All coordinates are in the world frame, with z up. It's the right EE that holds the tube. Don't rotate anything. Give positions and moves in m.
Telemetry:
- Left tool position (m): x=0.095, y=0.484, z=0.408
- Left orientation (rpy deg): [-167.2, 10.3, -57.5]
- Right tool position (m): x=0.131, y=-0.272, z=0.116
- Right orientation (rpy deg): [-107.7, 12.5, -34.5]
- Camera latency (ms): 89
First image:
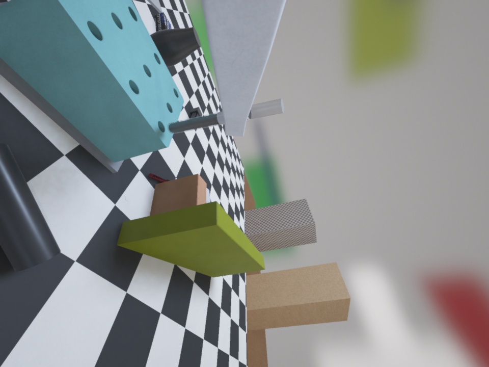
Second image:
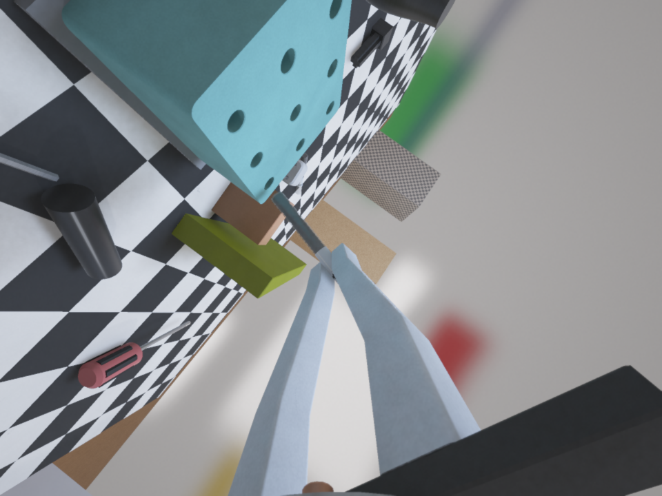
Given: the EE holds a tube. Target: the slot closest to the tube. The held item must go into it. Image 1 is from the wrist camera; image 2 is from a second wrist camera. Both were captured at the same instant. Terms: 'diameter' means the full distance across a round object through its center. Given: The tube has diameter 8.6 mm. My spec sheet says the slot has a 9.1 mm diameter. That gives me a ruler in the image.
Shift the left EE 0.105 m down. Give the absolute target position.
x=0.095, y=0.484, z=0.303

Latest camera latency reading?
89 ms
